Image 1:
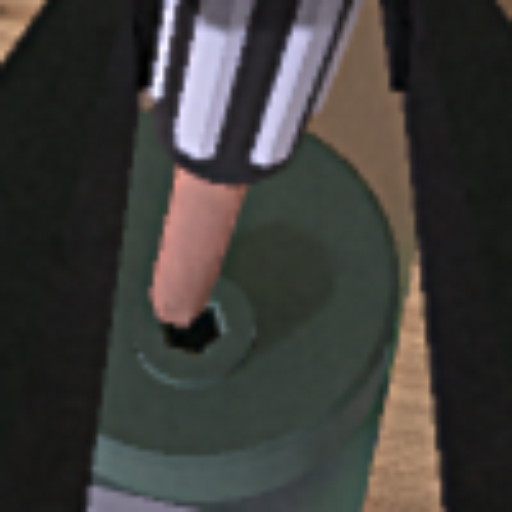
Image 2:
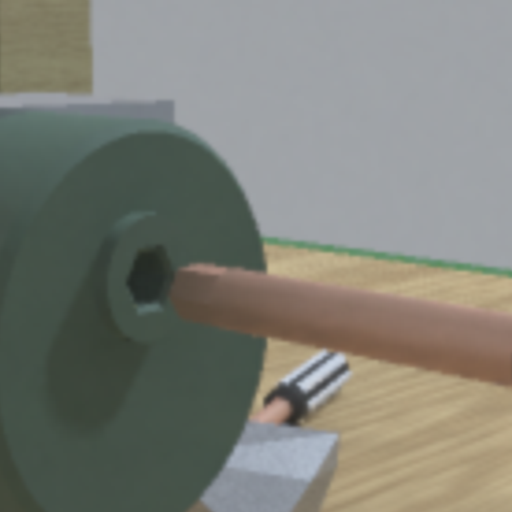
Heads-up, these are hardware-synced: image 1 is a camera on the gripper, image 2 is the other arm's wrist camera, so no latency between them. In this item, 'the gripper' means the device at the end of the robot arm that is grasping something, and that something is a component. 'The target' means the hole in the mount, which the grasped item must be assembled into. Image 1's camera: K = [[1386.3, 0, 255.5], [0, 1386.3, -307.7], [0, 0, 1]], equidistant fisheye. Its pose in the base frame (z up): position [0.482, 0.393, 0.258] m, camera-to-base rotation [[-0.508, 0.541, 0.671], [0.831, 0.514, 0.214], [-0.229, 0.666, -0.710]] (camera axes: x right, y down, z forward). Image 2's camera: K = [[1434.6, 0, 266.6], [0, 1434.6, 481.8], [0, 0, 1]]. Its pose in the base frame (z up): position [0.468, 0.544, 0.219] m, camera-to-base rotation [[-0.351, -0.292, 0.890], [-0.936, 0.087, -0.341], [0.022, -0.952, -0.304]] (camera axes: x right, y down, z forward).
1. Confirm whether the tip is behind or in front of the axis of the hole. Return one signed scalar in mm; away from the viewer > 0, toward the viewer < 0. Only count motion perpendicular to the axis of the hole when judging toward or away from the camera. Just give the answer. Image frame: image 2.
3
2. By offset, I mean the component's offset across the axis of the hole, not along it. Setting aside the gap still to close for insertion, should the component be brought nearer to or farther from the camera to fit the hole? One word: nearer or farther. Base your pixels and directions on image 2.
nearer
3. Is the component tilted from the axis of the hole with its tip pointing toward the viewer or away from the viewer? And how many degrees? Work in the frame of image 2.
Away, 10 deg
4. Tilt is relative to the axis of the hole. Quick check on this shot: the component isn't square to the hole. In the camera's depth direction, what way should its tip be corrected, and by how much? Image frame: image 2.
Toward the camera, 10°
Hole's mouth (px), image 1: (192, 325)
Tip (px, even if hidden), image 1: (178, 302)
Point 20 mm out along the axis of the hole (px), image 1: (184, 278)
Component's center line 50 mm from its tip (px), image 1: (211, 181)
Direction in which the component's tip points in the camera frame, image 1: [-0.13, 0.68, 0.72]
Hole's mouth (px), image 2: (151, 279)
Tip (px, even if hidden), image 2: (188, 291)
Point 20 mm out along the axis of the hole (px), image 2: (254, 295)
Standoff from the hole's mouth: 6 mm
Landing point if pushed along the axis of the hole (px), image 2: (161, 286)
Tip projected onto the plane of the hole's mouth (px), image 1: (180, 314)
